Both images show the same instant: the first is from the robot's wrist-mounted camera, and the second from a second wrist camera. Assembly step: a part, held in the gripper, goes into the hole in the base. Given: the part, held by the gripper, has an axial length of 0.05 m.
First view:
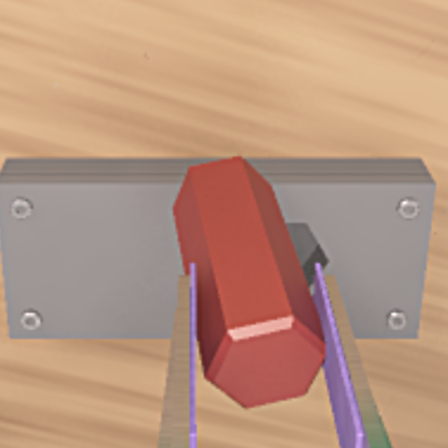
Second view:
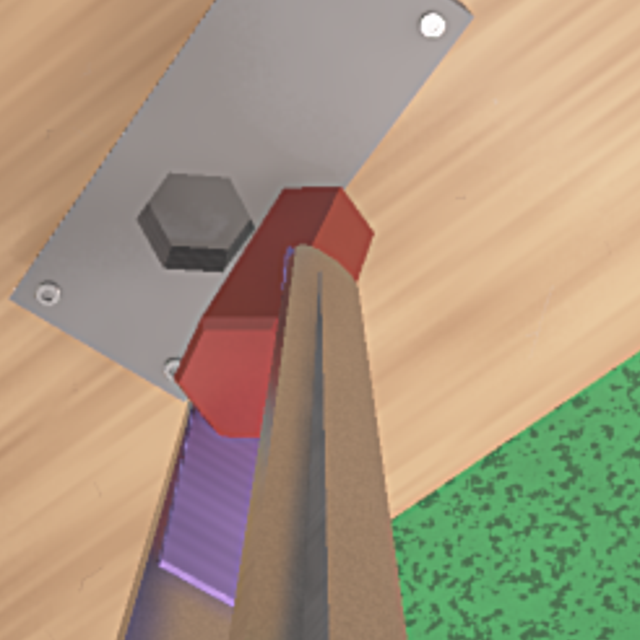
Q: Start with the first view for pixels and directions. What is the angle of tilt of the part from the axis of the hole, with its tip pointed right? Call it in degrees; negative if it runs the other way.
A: -6.1
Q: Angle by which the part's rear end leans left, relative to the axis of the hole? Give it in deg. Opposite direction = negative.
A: -6.1
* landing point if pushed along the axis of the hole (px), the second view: x=318, y=222
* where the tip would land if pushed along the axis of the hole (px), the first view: x=220, y=185
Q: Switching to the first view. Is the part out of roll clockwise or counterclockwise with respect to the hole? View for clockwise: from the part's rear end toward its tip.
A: counterclockwise
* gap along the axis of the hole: 4.3 mm
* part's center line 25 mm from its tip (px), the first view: x=242, y=270
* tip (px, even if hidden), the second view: x=318, y=231
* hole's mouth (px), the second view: x=196, y=223
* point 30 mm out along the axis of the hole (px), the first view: x=293, y=340
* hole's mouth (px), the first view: x=279, y=261
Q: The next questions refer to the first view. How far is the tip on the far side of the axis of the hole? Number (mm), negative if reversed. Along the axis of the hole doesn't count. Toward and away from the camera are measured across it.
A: -20.2
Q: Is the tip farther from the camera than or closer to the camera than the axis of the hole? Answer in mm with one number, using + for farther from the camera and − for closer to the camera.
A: -20.2
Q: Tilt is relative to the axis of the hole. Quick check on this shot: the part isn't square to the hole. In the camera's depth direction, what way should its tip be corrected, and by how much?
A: Away from the camera, 9.6°
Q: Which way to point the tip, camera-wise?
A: Away from the camera.
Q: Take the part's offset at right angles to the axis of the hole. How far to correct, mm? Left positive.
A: -10.4 mm
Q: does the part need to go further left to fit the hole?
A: no
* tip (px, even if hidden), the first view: x=221, y=193
